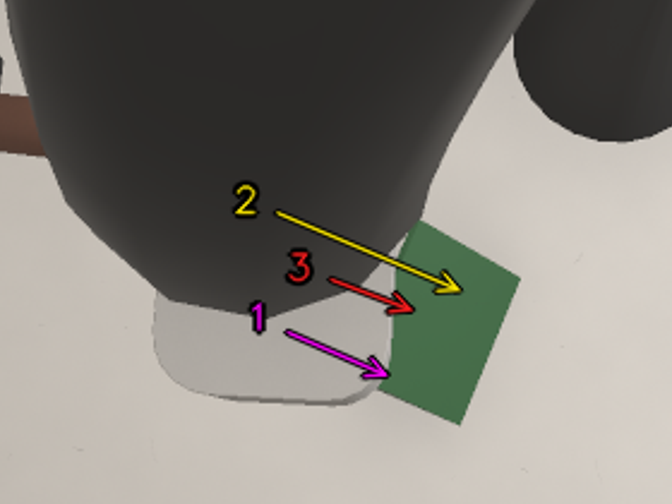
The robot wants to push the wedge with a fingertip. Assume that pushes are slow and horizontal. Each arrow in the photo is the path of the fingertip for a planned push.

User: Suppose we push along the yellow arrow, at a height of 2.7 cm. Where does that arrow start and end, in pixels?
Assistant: From (277, 212) to (457, 289)

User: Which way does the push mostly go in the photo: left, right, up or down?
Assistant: right

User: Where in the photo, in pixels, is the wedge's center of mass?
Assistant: (422, 318)

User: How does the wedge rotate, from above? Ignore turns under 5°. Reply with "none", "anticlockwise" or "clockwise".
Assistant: clockwise
